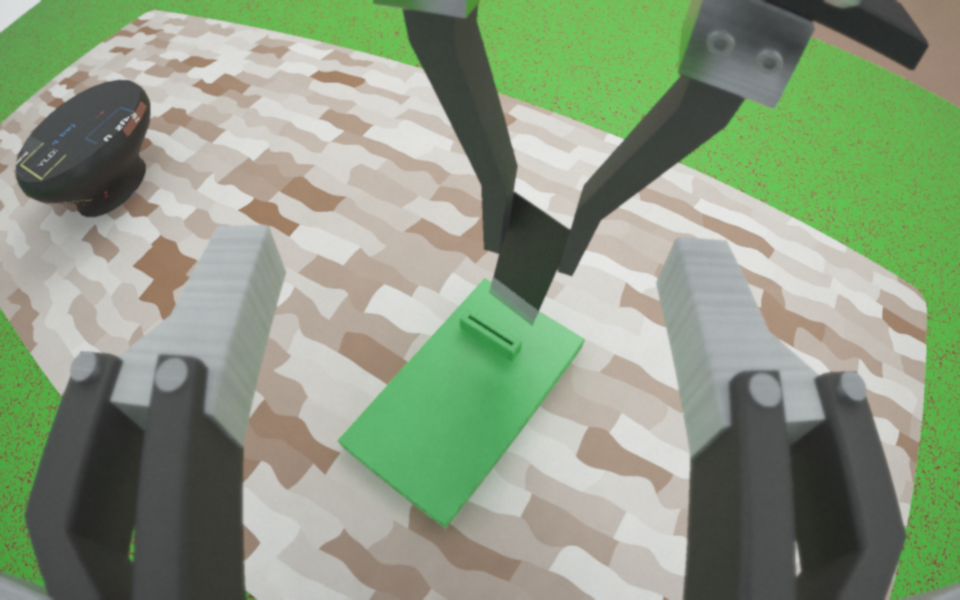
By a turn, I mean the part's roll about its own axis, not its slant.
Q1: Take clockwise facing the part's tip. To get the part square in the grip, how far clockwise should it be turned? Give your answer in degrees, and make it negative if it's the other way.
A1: 20
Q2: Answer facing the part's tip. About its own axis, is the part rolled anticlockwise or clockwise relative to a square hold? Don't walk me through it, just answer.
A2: anticlockwise
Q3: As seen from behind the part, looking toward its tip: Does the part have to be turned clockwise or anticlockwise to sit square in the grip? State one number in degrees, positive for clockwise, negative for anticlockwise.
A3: -20
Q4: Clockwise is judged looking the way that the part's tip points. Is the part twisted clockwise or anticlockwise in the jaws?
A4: clockwise
